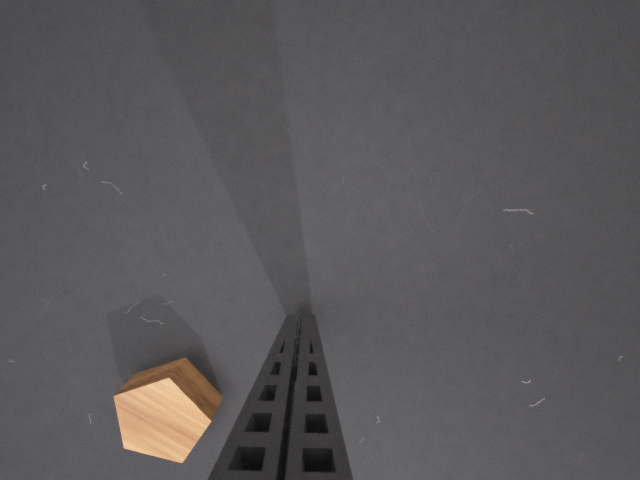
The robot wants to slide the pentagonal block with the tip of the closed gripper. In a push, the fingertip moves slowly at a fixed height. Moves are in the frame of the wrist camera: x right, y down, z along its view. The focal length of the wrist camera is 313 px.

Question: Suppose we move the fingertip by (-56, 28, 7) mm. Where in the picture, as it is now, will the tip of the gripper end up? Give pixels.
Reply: (166, 387)

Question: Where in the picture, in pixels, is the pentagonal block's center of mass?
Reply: (168, 409)

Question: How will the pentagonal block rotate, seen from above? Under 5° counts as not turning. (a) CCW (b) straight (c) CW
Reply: a

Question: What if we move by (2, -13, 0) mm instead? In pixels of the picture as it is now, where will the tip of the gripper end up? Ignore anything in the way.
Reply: (305, 290)

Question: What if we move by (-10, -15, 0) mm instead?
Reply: (276, 286)
